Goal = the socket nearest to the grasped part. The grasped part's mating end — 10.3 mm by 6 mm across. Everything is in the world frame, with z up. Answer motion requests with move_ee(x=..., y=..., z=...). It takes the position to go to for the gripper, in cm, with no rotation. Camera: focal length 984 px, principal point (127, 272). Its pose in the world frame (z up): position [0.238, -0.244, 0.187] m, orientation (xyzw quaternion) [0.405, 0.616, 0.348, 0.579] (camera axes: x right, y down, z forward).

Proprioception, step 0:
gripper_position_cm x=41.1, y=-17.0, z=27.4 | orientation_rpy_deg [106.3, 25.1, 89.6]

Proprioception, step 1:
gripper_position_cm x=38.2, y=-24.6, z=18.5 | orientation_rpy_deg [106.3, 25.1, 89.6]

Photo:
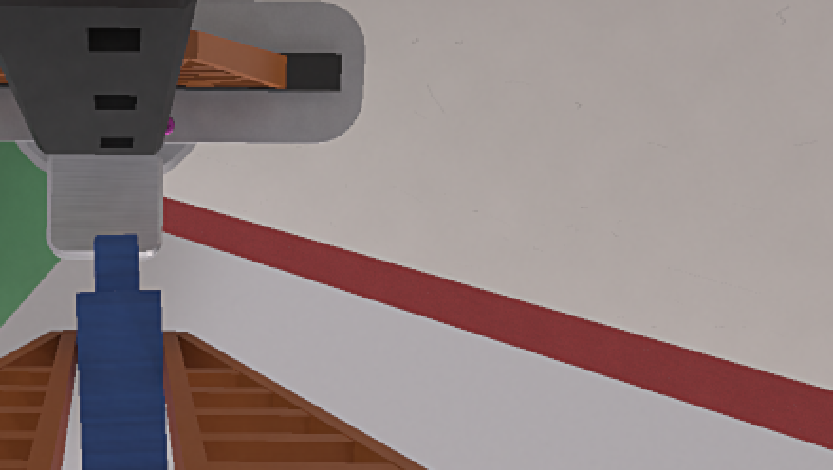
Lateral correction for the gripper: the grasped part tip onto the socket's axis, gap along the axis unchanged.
move_ee(x=37.7, y=-24.6, z=18.5)
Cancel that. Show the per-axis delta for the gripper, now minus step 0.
x=-2.9, y=-7.6, z=-8.9
